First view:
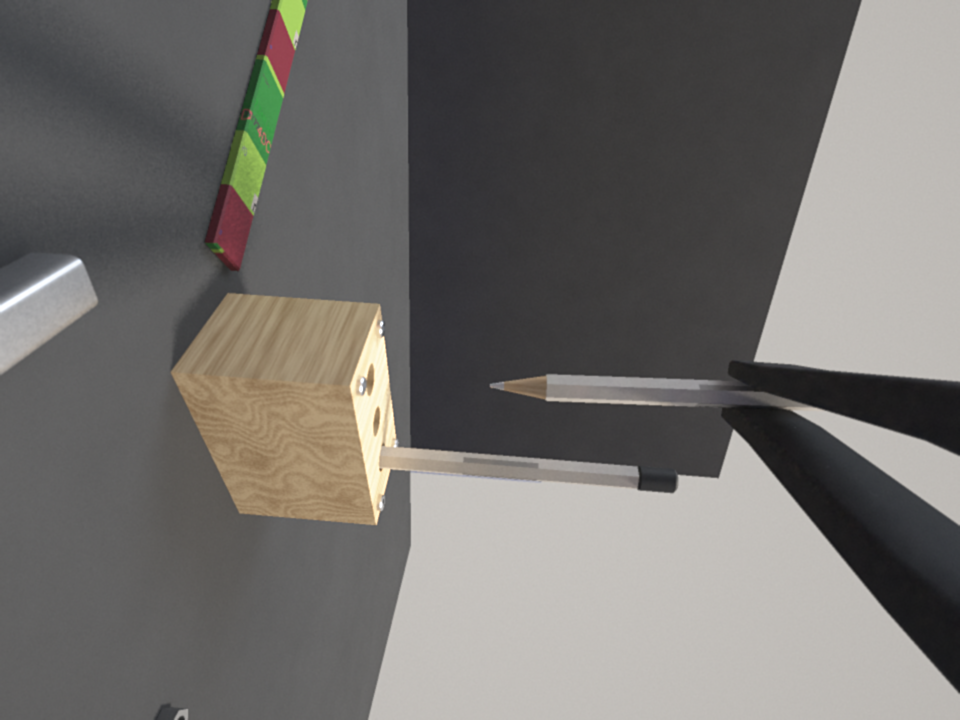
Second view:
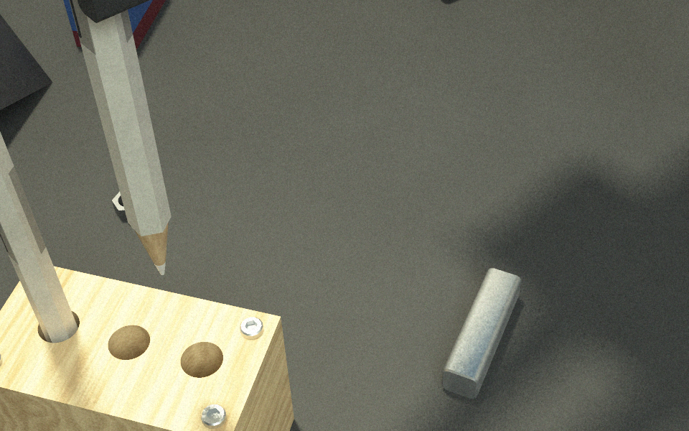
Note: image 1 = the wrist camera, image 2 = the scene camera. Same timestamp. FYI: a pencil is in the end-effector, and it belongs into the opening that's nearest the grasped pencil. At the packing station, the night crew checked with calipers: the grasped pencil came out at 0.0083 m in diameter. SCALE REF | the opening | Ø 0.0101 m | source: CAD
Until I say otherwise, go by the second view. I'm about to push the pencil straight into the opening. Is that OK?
No. Tilt the pencil's rear end 2.0° further from the camera, pivoting on its leading end. Shift the pencil 3.6 mm to the right and 1.8 mm further from the camera. Then slide it straight in.
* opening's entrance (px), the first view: (370, 379)
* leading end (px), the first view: (490, 385)
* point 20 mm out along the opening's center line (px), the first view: (436, 384)
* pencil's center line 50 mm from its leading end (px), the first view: (655, 391)
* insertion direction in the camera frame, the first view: [-1.00, -0.07, 0.04]
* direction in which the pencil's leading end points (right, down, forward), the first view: [-1.00, -0.04, 0.05]
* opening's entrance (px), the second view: (201, 359)
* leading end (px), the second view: (162, 273)
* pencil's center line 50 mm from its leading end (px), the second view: (119, 93)
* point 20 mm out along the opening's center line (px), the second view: (189, 308)
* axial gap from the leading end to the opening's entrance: 35.9 mm
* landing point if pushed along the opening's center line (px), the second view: (188, 369)
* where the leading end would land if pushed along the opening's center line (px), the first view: (373, 376)
